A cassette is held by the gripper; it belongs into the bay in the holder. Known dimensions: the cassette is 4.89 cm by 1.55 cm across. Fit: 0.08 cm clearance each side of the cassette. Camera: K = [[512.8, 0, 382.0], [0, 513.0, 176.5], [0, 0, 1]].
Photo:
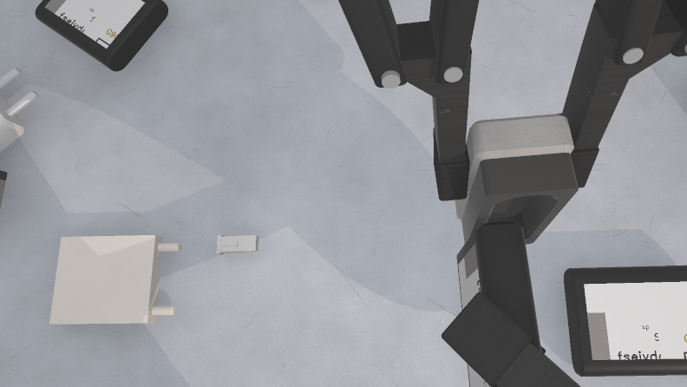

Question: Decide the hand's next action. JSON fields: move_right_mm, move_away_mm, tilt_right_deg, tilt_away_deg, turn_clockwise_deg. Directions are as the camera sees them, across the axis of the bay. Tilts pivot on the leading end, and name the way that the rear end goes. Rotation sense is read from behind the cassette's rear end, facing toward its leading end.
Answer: {"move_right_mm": 9.9, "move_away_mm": -11.6, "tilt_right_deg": 2, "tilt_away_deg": -1, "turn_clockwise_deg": -4}
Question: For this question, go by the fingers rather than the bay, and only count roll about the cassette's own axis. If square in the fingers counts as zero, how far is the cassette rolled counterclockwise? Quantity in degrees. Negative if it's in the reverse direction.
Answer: -21
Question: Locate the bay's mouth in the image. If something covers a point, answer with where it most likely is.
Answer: (513, 223)
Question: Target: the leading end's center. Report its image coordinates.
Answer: (486, 240)
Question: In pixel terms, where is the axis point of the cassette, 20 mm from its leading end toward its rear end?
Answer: (493, 297)
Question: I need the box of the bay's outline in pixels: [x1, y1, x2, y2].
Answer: [480, 197, 553, 243]
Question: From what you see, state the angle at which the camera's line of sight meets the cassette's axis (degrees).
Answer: 77°
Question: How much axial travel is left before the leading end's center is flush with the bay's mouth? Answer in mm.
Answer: 1.4 mm
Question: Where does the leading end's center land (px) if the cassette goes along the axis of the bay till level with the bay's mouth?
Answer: (485, 236)
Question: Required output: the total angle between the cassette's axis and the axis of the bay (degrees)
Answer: 2°
